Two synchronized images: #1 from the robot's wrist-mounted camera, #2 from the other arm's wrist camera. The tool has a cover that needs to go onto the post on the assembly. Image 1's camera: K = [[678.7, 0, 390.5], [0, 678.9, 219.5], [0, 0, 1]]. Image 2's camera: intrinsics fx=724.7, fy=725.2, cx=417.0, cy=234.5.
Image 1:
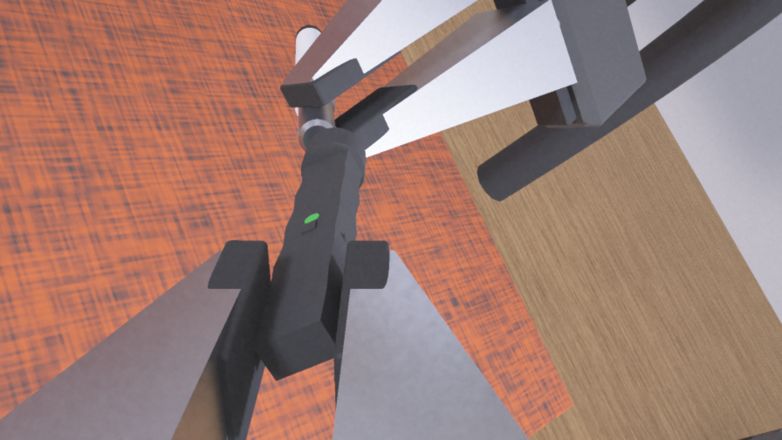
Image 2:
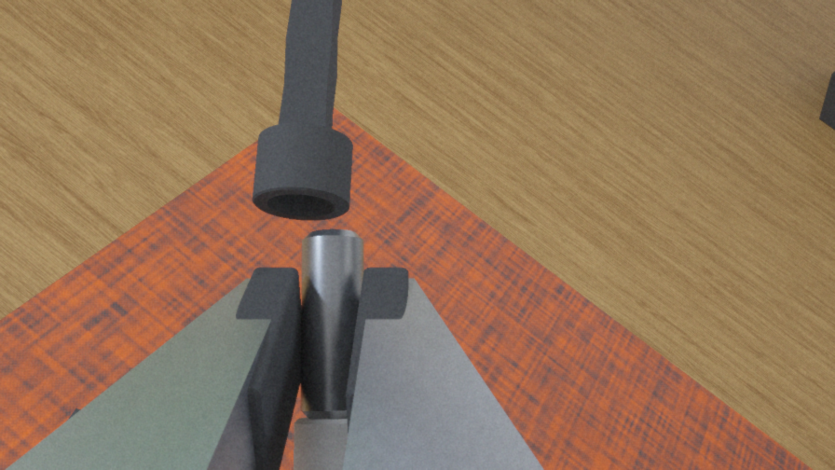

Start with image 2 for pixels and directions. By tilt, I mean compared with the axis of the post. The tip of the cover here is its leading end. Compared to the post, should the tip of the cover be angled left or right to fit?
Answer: Right.
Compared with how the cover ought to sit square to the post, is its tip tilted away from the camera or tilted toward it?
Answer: Toward it
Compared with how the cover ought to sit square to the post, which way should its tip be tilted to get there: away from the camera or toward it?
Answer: Away from the camera
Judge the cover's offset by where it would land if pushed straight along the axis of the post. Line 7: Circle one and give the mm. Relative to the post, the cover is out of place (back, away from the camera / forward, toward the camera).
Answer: Forward, toward the camera, 2.1 mm
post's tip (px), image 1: [317, 139]
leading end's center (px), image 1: [336, 156]
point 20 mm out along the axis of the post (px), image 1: [319, 167]
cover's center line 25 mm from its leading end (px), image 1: [328, 194]
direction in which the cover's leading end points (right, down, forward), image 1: [0.00, -0.44, 0.90]
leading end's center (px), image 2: [301, 206]
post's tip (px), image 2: [332, 233]
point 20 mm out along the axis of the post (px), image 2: [332, 119]
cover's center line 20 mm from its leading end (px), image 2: [309, 96]
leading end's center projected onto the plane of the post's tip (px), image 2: [301, 231]
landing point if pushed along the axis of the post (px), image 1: [335, 150]
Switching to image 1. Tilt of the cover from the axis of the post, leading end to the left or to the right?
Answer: right
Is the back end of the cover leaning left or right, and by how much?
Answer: Left, 7°
